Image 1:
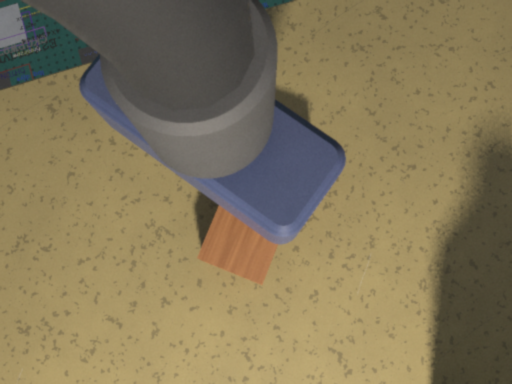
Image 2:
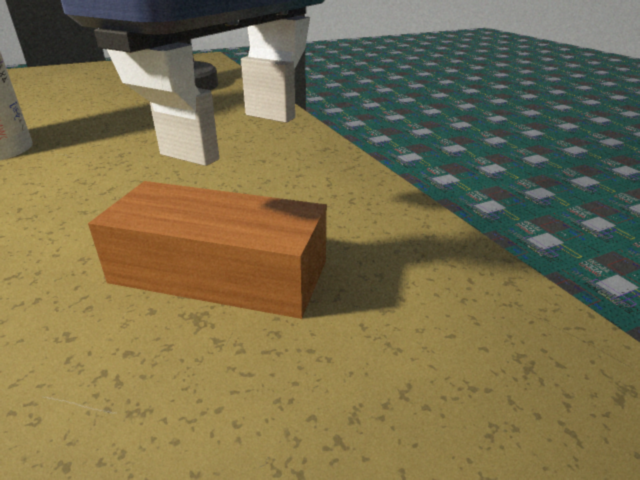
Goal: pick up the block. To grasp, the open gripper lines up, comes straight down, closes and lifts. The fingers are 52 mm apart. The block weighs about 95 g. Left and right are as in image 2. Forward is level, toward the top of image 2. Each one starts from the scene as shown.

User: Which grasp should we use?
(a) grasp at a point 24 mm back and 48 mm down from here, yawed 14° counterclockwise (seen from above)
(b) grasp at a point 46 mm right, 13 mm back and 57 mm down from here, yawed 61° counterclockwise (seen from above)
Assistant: (a)
